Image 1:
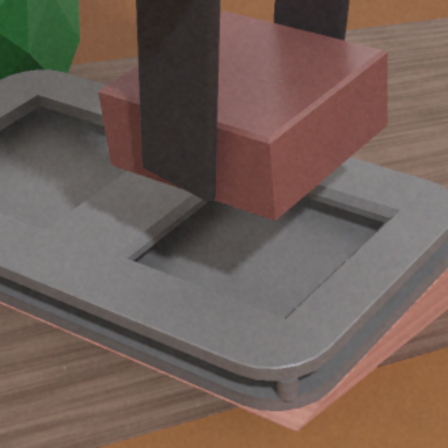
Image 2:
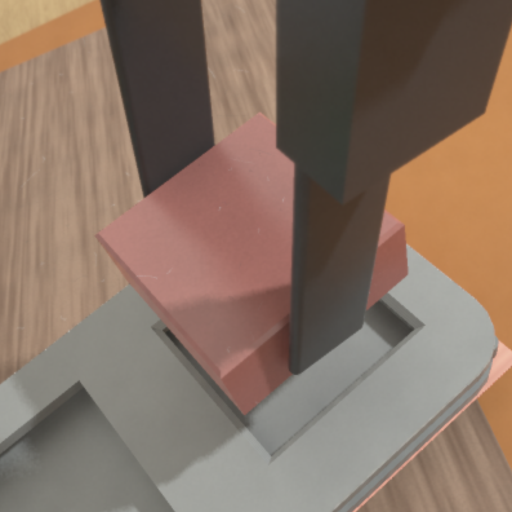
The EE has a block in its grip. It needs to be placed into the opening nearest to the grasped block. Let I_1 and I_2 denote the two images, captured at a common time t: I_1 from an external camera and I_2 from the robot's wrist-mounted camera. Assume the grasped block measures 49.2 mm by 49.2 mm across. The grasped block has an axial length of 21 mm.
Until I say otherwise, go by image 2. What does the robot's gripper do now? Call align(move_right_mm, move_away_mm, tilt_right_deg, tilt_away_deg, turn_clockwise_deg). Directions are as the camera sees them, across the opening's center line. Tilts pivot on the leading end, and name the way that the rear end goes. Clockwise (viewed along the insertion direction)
align(0.2, 0.1, 0, 0, 0)
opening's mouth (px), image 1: (259, 231)
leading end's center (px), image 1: (251, 148)
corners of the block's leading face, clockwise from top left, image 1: (117, 167), (231, 87), (382, 129), (274, 220)
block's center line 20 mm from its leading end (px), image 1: (244, 74)
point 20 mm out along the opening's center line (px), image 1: (253, 165)
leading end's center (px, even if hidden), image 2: (262, 279)
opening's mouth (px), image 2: (282, 326)
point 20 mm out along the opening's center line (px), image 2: (267, 289)
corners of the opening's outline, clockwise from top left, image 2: (159, 327), (293, 219), (414, 325), (269, 454)
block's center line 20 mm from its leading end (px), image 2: (243, 231)
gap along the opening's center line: 25 mm
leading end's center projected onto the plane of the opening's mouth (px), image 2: (282, 326)
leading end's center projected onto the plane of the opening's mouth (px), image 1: (258, 231)

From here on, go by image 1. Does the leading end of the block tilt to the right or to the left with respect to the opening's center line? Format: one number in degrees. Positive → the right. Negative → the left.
-0.2
